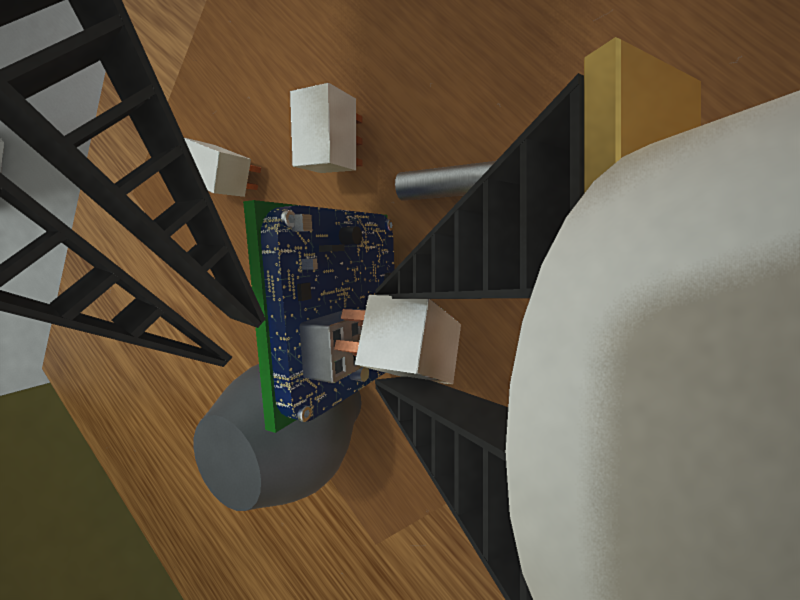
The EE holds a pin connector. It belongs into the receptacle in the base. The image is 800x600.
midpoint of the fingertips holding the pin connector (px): (396, 338)
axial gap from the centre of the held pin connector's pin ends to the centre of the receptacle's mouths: 1 mm
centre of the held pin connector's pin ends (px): (358, 336)
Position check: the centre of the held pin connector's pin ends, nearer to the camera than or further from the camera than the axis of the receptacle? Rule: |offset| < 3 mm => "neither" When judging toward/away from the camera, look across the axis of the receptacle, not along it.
neither
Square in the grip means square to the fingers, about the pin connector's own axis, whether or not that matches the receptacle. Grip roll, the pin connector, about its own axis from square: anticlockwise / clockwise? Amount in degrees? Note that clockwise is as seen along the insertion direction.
17.0 deg clockwise
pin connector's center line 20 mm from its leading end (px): (401, 340)
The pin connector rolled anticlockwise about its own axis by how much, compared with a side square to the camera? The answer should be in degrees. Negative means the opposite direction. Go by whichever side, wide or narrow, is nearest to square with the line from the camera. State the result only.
-8.6
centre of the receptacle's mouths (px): (357, 343)
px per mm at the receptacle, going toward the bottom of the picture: 2.4
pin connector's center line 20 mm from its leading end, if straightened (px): (401, 340)
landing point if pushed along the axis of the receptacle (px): (356, 336)
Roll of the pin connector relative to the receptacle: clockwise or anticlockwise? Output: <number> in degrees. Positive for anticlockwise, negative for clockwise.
-25.7
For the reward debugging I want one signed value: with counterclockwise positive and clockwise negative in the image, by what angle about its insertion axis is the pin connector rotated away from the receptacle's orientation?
-25.7°
